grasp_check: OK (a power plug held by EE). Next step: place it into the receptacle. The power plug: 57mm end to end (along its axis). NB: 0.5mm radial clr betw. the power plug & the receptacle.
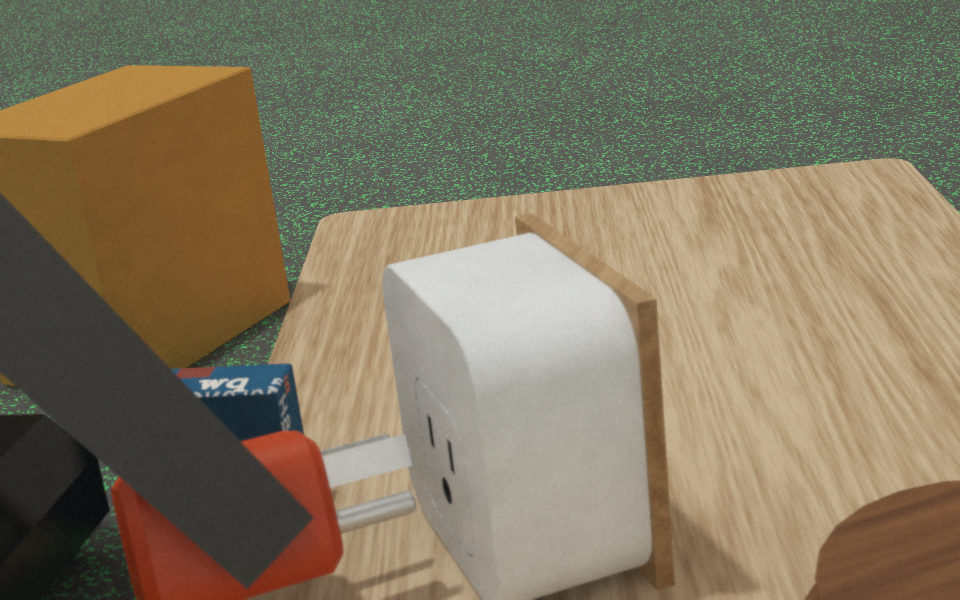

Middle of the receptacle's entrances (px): (443, 465)
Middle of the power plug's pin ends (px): (406, 473)
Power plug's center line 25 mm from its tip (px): (288, 505)
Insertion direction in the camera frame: [0.93, -0.22, 0.28]
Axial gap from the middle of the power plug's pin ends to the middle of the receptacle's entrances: 8.3 mm
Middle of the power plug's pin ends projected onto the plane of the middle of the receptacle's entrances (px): (444, 462)

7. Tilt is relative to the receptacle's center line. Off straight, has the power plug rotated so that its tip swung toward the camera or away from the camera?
Away from the camera

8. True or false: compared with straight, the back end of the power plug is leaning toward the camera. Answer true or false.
true

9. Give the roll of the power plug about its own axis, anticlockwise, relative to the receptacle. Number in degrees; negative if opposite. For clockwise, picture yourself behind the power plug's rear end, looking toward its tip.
23
